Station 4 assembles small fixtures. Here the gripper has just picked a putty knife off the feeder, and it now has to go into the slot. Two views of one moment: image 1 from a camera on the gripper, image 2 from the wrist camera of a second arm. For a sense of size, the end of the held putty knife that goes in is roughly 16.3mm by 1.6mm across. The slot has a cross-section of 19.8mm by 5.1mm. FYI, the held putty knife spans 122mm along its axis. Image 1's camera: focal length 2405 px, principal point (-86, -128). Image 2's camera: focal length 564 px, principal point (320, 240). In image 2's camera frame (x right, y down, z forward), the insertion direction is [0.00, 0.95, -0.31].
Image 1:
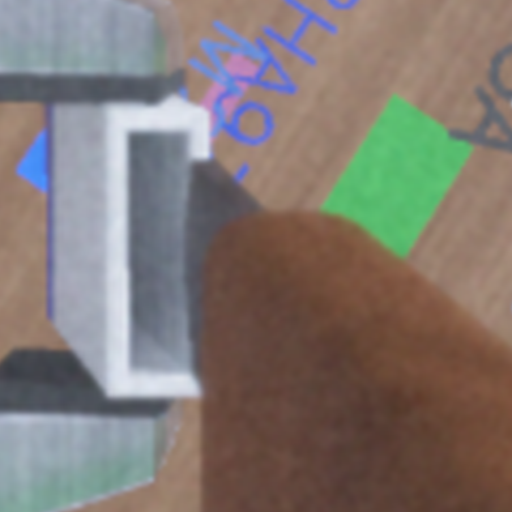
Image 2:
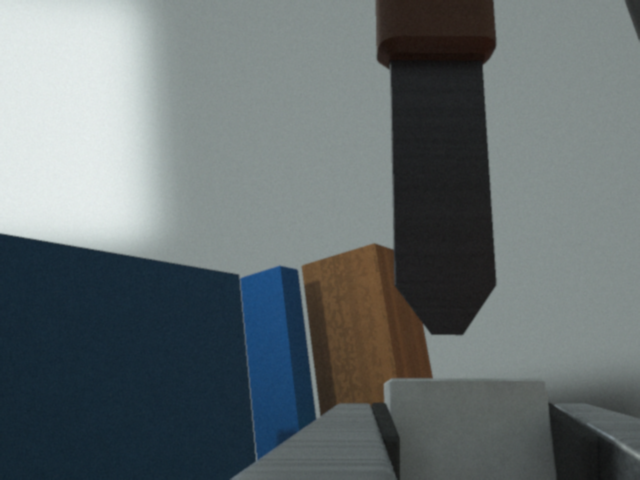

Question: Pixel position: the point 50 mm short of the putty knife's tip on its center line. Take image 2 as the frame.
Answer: (435, 53)
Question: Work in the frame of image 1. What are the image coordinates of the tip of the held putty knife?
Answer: (189, 250)
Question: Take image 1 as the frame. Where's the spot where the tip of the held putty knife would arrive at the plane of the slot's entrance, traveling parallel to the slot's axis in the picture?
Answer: (171, 236)
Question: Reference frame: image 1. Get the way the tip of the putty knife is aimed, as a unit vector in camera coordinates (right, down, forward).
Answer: [0.00, -0.01, 1.00]
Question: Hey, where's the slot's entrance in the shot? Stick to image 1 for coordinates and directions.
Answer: (158, 254)
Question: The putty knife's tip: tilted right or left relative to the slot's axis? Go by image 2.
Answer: Left
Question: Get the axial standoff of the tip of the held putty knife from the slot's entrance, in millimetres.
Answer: 7.1 mm
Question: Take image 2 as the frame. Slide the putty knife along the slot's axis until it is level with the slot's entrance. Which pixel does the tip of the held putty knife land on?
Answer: (450, 380)
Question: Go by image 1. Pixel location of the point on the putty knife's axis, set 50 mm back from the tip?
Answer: (292, 394)
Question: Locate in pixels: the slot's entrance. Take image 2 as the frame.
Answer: (461, 380)
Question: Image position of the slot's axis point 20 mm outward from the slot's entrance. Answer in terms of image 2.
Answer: (451, 255)
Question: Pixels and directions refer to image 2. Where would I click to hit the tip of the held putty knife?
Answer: (447, 335)
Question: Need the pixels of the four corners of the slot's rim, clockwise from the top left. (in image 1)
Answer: (127, 131), (190, 130), (190, 376), (127, 377)
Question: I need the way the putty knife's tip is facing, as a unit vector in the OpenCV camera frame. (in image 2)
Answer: [-0.01, 0.97, -0.22]
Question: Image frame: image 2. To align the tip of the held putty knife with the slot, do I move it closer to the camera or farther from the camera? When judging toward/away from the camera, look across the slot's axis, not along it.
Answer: Closer
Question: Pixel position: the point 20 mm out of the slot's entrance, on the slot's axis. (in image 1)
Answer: (212, 297)
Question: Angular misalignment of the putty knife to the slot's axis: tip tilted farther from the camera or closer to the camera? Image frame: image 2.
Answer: Farther
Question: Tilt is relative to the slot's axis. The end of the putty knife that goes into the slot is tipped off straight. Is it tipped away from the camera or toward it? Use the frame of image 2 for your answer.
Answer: away
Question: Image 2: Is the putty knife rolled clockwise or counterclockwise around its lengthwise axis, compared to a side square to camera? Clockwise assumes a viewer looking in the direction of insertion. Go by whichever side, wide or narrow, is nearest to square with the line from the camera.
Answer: Counterclockwise
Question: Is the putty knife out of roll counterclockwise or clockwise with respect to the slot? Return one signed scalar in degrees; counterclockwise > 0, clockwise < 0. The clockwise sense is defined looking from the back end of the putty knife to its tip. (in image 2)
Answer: 0
